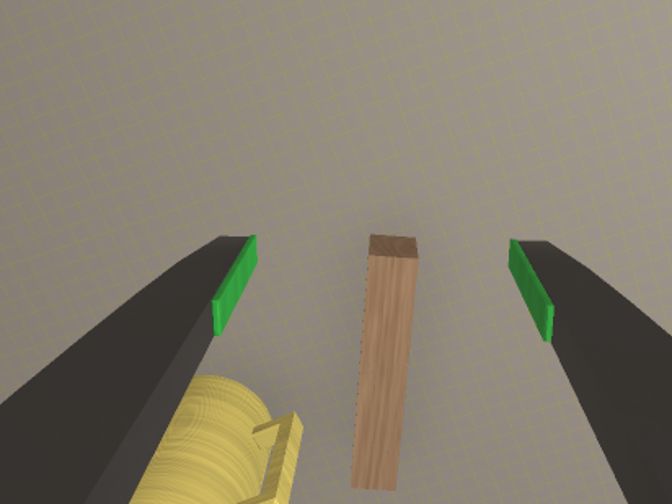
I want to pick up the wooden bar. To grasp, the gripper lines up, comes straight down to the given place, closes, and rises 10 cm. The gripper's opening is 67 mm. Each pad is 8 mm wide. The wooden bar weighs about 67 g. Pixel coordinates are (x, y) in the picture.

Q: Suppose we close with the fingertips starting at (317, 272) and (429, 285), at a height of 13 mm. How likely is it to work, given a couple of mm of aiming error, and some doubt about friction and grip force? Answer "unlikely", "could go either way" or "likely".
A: likely
